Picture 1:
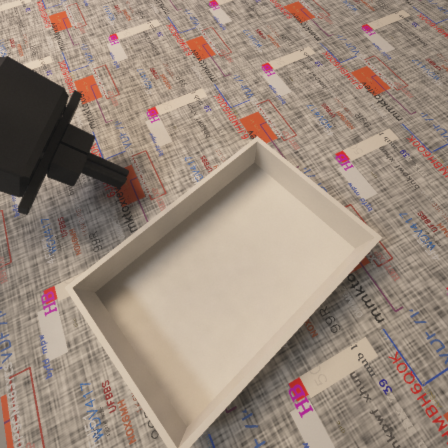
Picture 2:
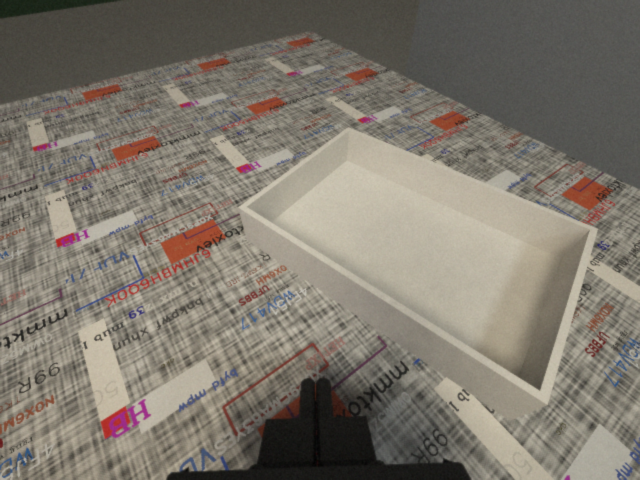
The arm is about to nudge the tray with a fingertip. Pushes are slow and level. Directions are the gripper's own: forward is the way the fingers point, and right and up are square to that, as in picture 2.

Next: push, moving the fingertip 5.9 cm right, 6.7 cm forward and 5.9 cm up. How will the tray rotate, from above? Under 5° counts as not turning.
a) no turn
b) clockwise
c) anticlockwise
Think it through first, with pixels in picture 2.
The push goes from (315, 395) to (401, 246).
In picture 2, it goes mostly up.
The center of mass is at (405, 241). Projected to the push's height, it's at (408, 231).
The push's line passes through the center of mass.
Pushing up, through the center of mass, slides it with almost no turn.
Answer: a

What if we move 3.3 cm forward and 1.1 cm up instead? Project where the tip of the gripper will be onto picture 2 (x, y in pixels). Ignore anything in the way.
(314, 340)

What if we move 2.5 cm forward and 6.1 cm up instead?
(313, 258)
